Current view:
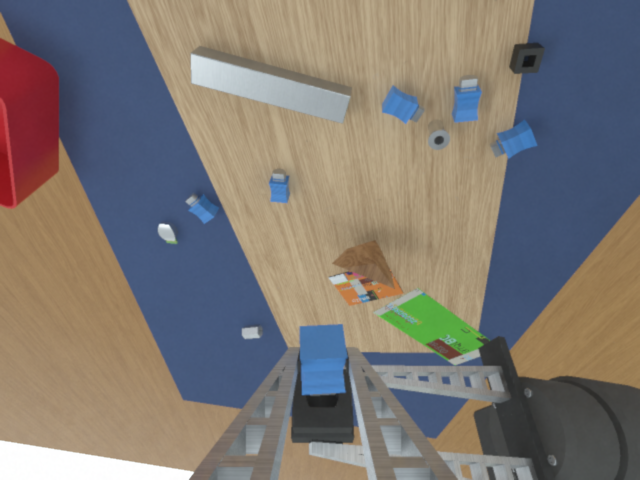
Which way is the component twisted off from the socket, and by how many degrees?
Counterclockwise, 4°

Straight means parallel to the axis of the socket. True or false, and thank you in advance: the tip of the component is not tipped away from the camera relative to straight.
True

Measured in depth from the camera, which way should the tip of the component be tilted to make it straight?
Away from the camera
